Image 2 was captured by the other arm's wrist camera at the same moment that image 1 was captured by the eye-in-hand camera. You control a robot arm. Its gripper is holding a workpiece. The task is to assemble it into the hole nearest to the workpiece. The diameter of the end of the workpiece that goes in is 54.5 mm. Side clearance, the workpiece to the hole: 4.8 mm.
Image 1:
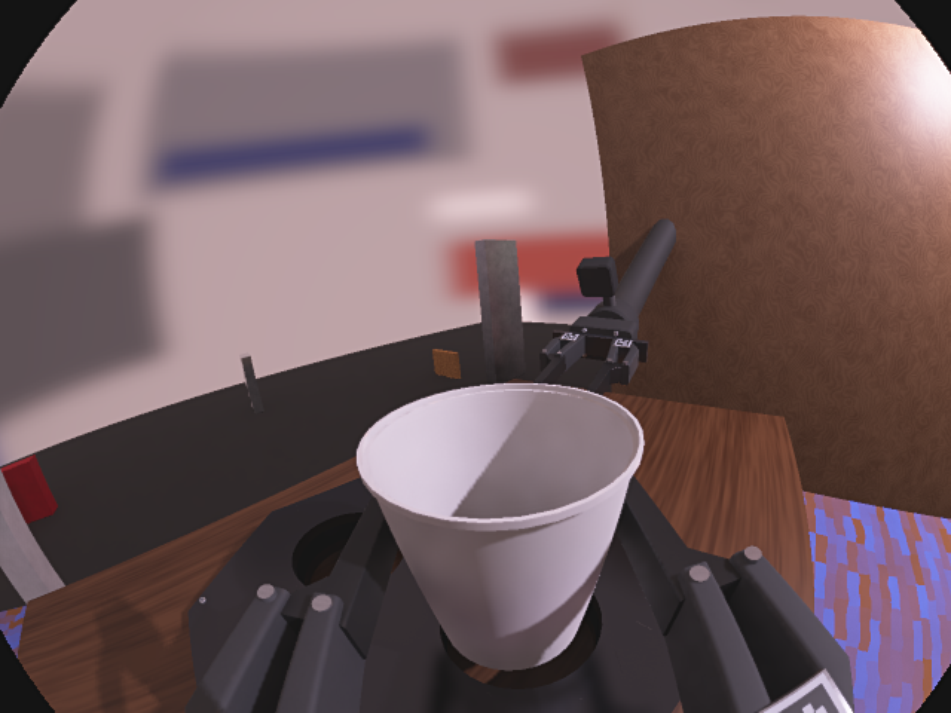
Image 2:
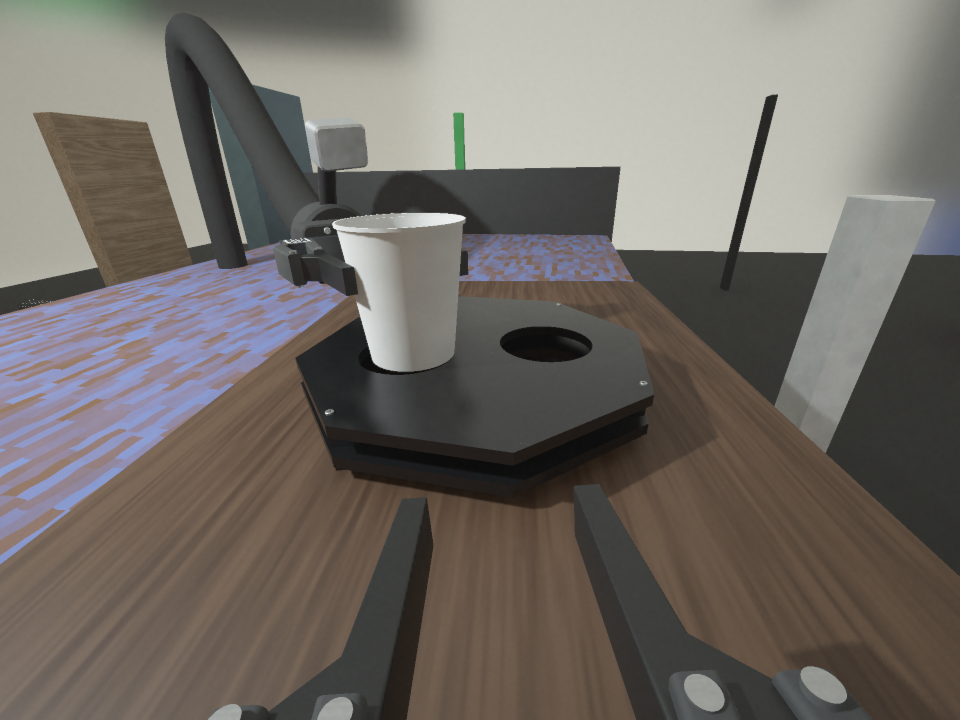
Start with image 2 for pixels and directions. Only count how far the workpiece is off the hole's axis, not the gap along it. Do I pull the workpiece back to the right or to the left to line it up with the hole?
left
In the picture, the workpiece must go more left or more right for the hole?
More left
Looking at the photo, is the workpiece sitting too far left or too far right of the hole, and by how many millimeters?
Too far right, 4 mm
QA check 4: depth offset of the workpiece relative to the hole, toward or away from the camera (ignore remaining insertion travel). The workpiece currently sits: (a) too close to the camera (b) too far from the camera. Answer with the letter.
a
